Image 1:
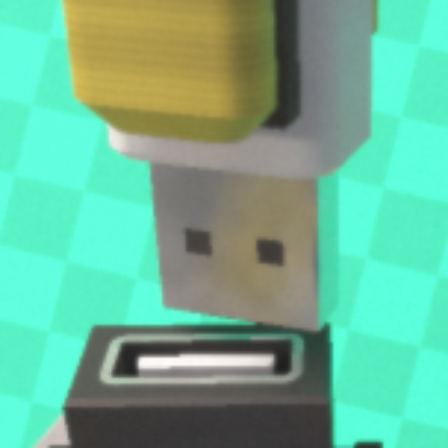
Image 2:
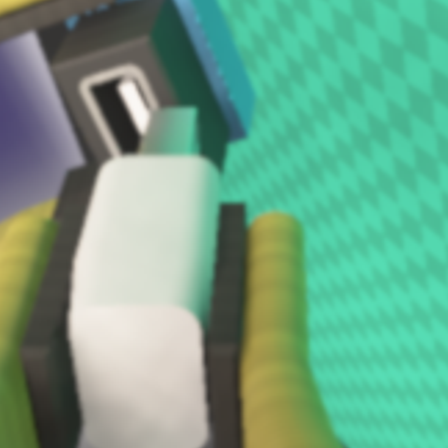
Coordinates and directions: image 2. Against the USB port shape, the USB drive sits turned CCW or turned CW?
CW

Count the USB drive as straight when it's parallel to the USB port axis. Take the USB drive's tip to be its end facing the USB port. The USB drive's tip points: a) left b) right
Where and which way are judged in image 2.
a

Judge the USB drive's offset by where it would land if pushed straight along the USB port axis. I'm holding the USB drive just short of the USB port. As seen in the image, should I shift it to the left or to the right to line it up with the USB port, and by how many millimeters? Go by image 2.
To the left, 4.6 mm

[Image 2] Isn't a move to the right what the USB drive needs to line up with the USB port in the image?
No
